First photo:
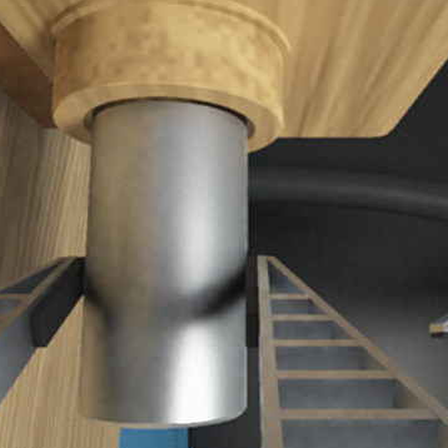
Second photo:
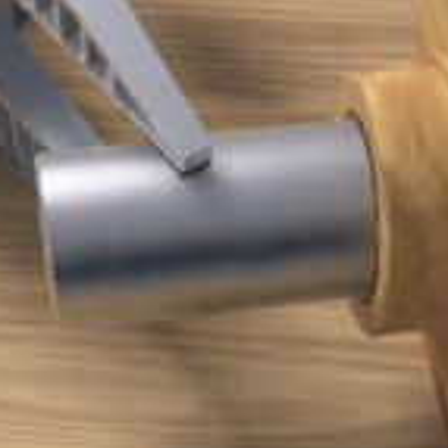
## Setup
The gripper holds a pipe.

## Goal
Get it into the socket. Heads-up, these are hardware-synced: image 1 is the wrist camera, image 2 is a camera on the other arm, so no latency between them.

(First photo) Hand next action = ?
It's lined up and straight, so push it straight in.
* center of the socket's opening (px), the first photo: (171, 129)
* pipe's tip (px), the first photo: (171, 130)
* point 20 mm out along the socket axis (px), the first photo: (168, 215)
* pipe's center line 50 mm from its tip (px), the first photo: (165, 353)
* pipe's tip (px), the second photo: (356, 209)
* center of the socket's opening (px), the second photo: (357, 208)
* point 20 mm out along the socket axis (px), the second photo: (257, 219)
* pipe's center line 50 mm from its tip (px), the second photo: (106, 237)
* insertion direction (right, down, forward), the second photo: [0.99, -0.12, 0.05]
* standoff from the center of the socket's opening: 0 mm
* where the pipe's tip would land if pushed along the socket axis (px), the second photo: (357, 209)
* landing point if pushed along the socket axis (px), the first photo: (171, 129)
